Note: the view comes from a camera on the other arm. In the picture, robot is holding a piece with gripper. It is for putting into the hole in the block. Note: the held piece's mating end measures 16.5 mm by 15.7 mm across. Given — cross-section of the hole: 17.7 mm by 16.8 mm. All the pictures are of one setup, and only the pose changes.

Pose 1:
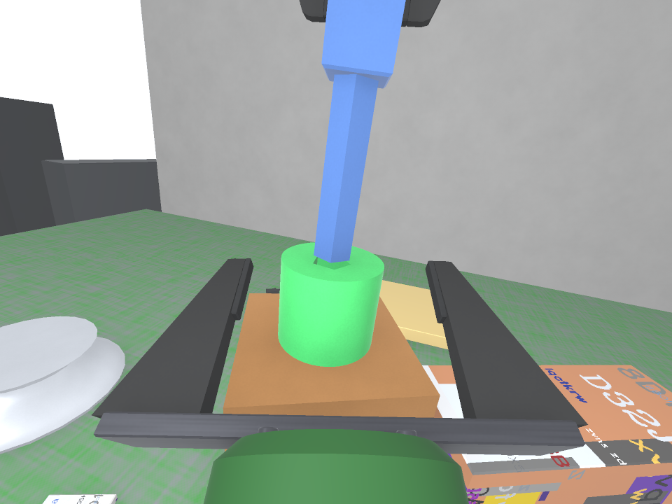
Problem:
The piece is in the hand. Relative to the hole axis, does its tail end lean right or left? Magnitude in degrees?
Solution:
Right, 2°
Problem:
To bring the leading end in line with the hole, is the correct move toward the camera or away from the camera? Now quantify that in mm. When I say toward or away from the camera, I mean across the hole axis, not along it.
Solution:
0 mm
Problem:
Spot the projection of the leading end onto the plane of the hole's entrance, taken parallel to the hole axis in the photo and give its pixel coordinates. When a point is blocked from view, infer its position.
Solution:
(331, 261)

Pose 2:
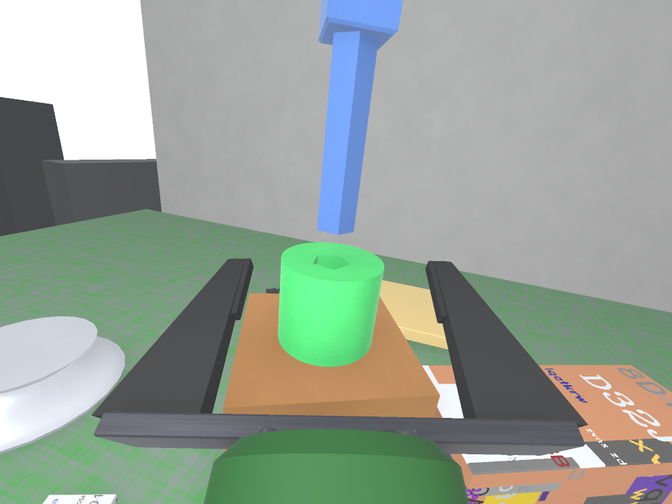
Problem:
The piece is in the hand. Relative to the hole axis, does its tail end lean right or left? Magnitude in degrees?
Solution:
0°
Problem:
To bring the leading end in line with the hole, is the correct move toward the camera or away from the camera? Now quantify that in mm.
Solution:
0 mm
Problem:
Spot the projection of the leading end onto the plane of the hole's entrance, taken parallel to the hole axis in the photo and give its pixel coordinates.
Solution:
(331, 261)

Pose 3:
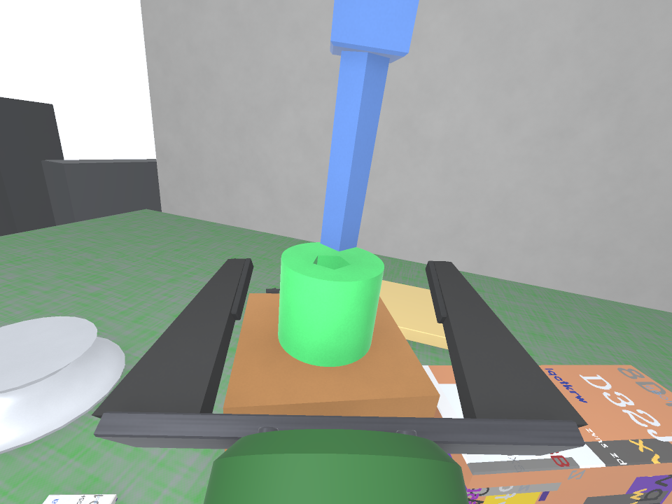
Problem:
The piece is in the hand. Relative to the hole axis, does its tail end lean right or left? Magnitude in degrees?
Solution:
Right, 1°
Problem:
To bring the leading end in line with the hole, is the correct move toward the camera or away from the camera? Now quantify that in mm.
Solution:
Toward, 1 mm
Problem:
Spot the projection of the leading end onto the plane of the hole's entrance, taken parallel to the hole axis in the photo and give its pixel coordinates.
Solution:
(336, 261)
